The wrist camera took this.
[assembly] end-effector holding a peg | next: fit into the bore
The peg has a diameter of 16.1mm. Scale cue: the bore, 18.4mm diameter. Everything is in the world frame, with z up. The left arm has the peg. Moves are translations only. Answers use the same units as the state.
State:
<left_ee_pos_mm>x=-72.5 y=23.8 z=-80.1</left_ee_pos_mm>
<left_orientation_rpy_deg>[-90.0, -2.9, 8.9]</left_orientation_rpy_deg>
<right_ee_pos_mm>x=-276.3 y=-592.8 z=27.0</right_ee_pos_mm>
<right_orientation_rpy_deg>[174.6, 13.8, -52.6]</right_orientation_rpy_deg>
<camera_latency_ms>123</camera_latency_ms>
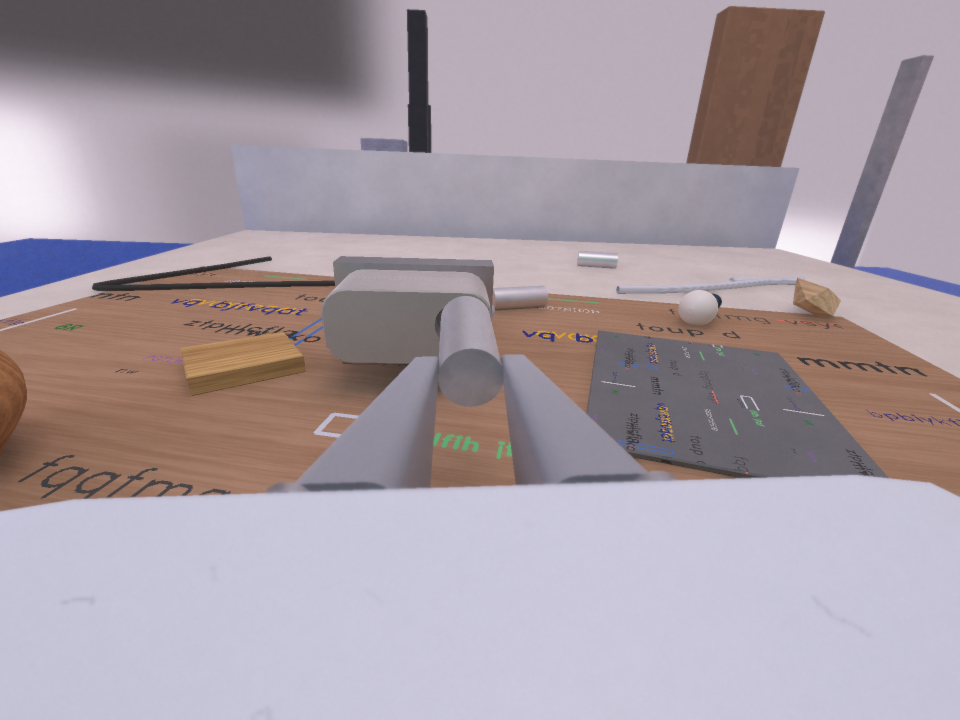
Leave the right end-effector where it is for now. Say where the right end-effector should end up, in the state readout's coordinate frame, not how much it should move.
x=-276.3 y=-592.8 z=27.0
